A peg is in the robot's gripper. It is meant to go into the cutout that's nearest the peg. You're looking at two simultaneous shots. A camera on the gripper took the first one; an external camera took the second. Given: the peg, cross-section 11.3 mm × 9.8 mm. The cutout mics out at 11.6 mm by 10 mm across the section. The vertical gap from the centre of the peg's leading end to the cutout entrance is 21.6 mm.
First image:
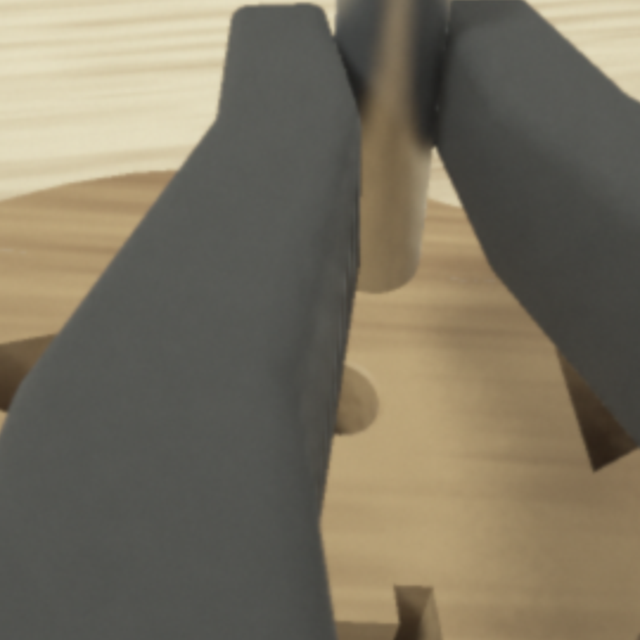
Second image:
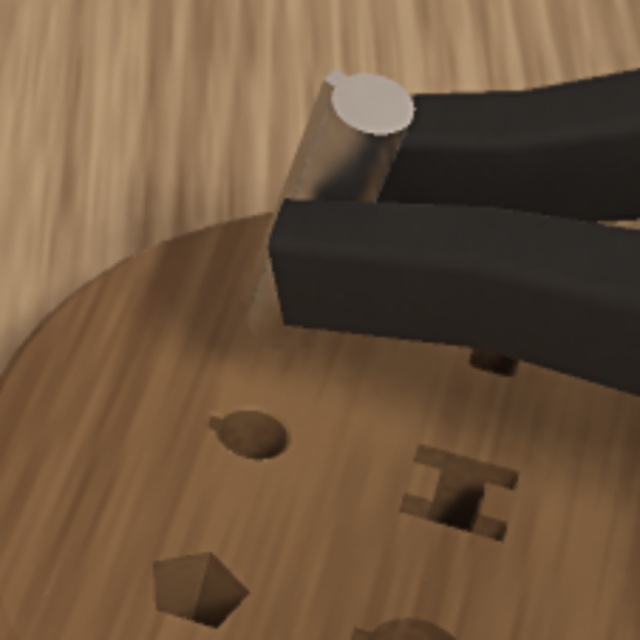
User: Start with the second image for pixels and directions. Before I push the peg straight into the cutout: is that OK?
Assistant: No. Swing the peg's back end 4.6° left and 8.3° away from the camera, pivoting on its tip. Twist it 23.2° counterclockwise, as seen from its back end. Then slide it straight in.
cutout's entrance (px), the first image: (334, 394)
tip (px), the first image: (371, 254)
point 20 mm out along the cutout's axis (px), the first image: (368, 265)
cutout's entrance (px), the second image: (253, 432)
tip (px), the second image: (283, 322)
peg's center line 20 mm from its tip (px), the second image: (322, 226)
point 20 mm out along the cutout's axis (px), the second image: (281, 330)
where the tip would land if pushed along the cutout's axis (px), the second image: (253, 432)
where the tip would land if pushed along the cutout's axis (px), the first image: (335, 394)
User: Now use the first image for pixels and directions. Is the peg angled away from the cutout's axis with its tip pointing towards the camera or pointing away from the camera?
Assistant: away
